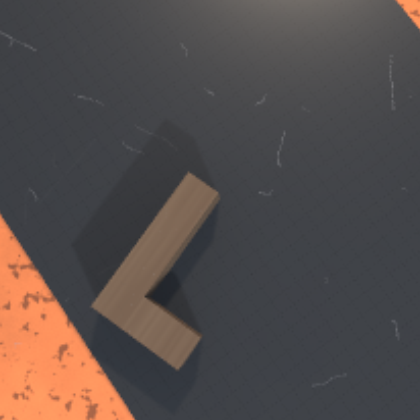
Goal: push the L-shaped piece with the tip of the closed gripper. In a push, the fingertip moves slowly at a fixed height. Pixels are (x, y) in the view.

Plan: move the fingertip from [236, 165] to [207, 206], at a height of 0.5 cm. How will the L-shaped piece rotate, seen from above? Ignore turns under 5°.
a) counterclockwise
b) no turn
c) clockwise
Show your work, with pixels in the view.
In the view, it goes mostly down.
The center of mass is at [159, 274].
The push's line passes through the center of mass.
Pushing down, through the center of mass, slides it with almost no turn.
Answer: b
